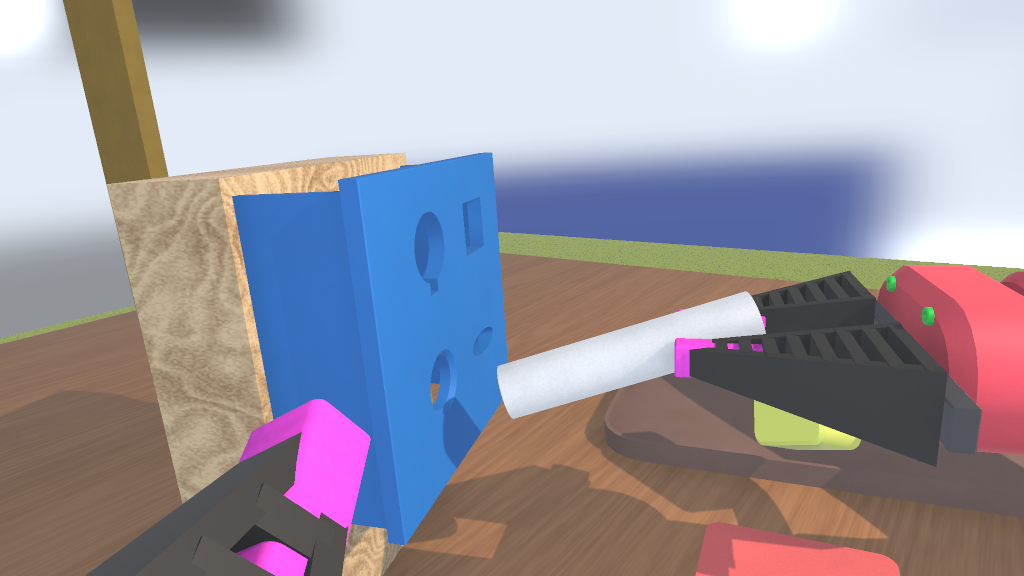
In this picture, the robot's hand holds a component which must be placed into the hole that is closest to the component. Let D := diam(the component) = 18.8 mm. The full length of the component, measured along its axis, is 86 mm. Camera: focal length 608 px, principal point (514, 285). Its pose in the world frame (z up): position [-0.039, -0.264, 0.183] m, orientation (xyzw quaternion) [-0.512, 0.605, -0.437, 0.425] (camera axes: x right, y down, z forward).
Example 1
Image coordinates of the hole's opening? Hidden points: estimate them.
(444, 382)
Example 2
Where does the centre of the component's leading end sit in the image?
(506, 392)
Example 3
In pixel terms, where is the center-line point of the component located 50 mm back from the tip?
(647, 350)
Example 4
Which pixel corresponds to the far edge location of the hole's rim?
(454, 383)
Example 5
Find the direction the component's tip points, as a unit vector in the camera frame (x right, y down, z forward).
[-0.94, 0.30, 0.13]
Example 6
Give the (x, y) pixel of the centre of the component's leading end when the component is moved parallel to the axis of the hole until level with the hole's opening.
(444, 388)
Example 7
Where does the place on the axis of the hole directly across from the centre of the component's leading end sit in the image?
(505, 386)
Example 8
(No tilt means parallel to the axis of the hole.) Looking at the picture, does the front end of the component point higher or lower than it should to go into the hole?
lower
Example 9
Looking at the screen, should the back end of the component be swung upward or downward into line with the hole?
downward
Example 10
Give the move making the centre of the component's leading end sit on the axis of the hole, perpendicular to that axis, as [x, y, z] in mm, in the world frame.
[0.0, 0.0, 2.1]
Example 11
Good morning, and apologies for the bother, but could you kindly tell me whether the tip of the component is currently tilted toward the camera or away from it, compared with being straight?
Toward
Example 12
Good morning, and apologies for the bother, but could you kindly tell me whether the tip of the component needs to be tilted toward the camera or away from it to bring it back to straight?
Away
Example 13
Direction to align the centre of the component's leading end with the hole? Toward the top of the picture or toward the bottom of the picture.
Up
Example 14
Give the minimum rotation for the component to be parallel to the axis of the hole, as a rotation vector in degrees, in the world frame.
[14, -6, -13]
